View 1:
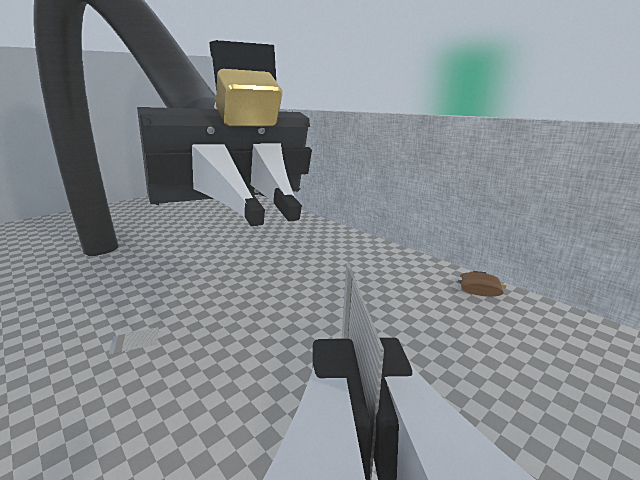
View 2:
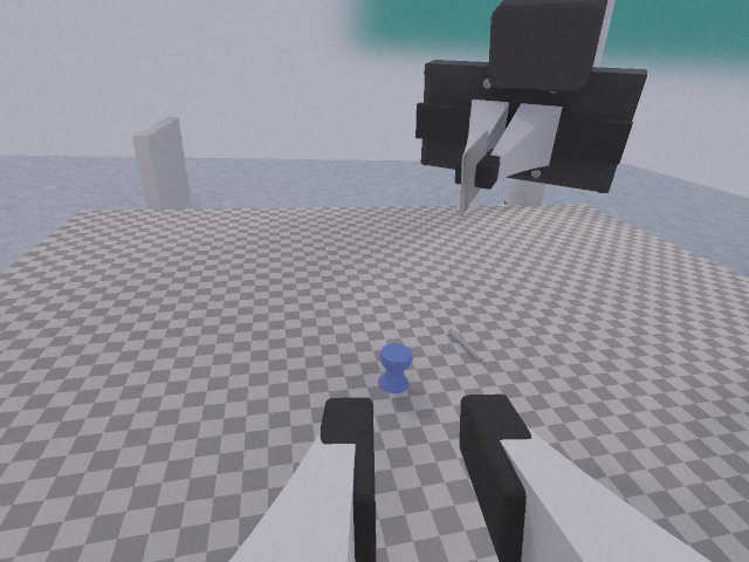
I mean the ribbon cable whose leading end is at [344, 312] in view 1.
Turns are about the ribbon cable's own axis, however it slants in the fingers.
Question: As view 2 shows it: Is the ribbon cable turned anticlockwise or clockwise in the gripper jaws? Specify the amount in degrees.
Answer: Anticlockwise, 4 degrees
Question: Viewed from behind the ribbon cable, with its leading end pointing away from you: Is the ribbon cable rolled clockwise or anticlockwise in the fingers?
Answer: Clockwise
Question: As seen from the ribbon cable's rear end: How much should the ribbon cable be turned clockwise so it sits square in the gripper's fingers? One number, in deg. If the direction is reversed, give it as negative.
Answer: -4
